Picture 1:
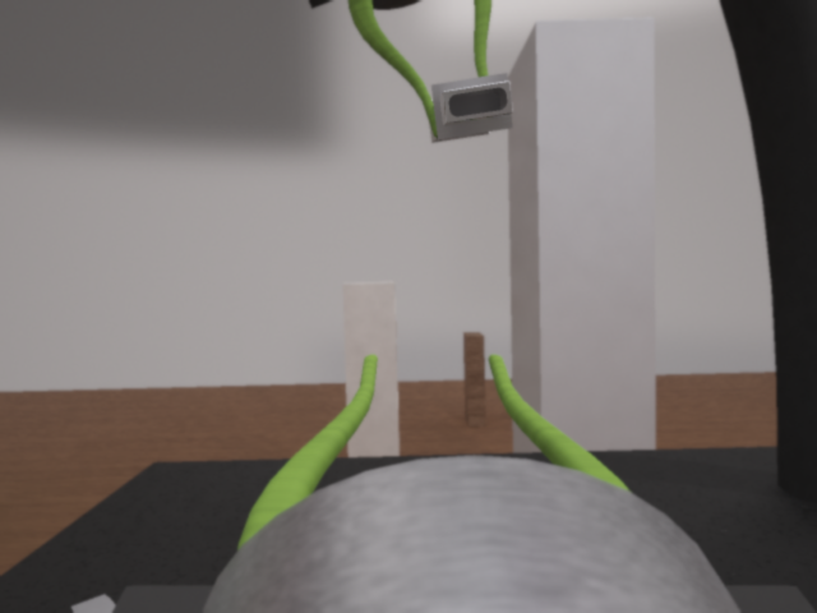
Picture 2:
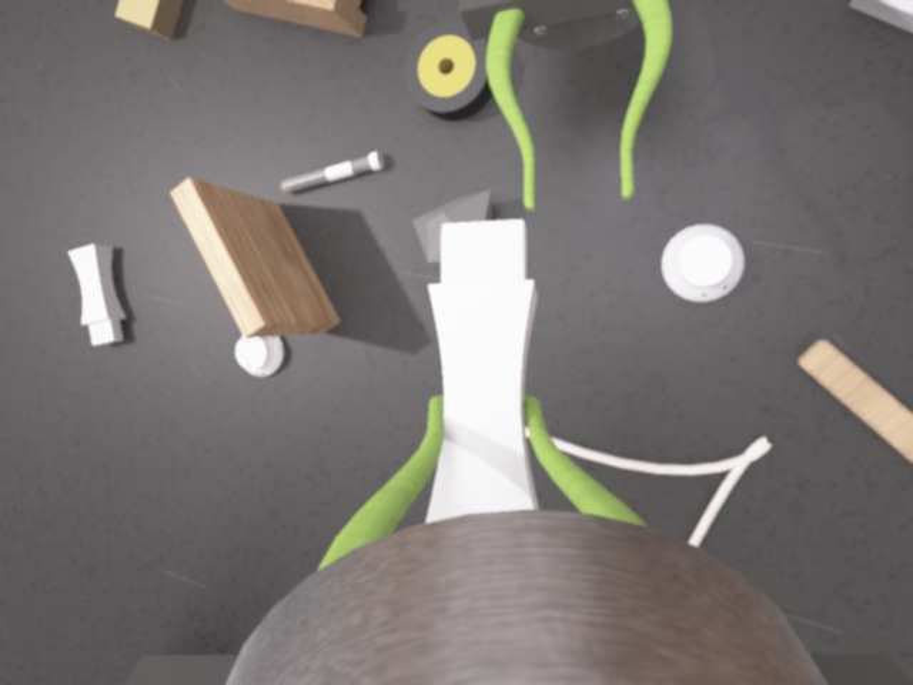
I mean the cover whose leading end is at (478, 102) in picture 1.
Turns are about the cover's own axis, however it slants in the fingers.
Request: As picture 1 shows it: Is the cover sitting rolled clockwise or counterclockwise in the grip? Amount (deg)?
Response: Clockwise, 10 deg
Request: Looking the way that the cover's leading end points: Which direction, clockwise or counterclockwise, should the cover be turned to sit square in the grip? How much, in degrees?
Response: Clockwise, 10 deg
